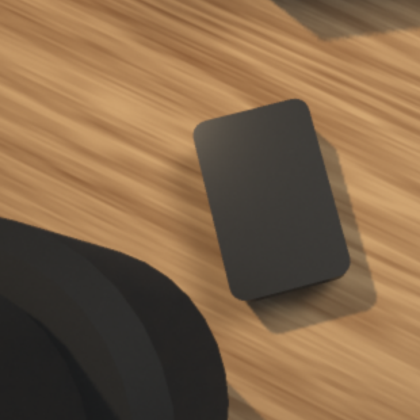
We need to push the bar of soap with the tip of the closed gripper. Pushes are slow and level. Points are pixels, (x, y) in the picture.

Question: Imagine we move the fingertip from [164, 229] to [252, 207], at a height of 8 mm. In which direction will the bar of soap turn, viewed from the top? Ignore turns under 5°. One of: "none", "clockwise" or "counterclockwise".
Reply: none
